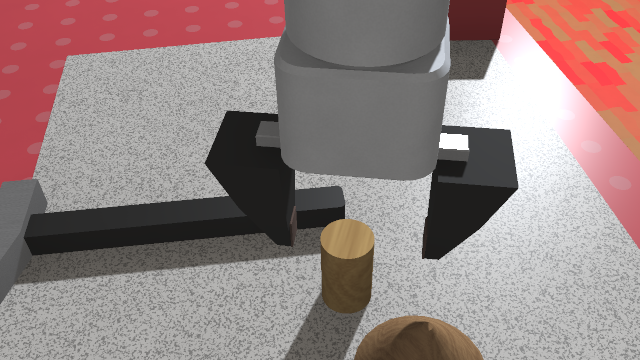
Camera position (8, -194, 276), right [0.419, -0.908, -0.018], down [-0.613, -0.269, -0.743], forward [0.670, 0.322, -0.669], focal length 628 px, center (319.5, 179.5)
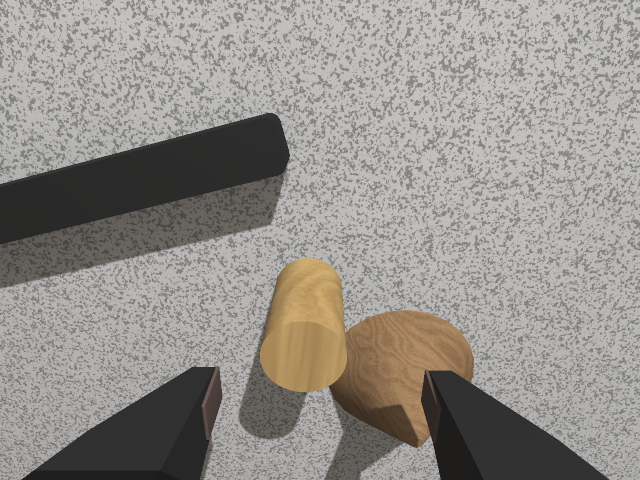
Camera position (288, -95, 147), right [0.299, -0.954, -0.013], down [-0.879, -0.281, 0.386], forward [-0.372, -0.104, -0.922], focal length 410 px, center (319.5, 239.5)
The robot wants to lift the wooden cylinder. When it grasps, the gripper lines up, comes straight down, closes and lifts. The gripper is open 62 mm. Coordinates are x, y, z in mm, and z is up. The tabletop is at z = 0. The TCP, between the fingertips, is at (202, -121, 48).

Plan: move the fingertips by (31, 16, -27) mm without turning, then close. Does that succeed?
No

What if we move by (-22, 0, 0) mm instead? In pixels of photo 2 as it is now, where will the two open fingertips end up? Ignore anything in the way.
(207, 432) and (396, 435)

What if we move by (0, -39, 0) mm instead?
(342, 412) and (537, 415)

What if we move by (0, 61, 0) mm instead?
(17, 330) and (228, 333)

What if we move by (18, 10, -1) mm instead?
(202, 323) and (415, 326)

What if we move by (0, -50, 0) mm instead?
(373, 420) and (567, 423)

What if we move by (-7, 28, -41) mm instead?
(172, 305) and (327, 308)

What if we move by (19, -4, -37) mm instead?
(265, 277) and (431, 279)
